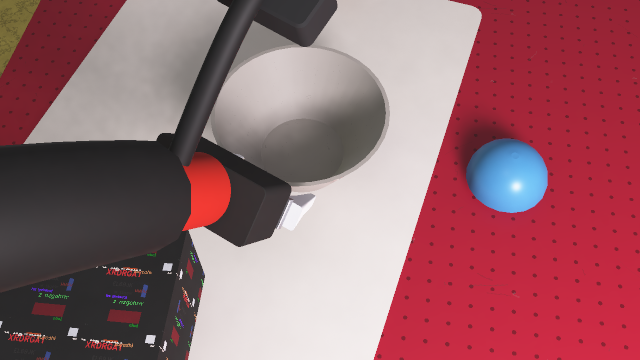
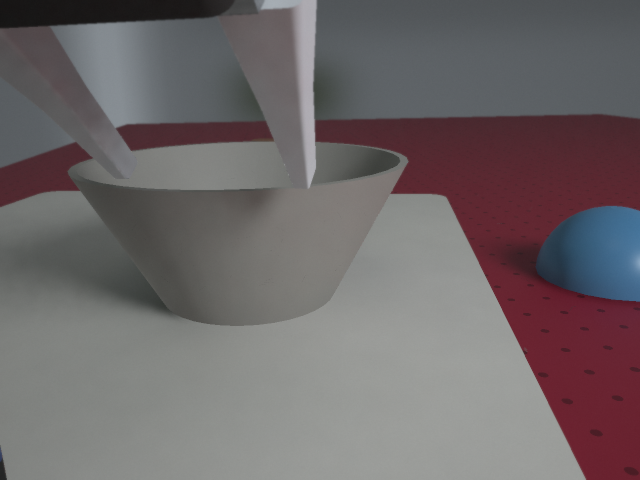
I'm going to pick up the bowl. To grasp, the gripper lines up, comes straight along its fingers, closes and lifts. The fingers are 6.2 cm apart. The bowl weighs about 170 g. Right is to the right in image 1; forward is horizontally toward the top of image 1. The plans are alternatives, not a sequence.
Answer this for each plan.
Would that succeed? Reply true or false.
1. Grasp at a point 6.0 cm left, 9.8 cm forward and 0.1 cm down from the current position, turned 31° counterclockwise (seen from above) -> false
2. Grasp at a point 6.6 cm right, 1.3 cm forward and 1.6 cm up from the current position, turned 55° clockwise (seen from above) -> false
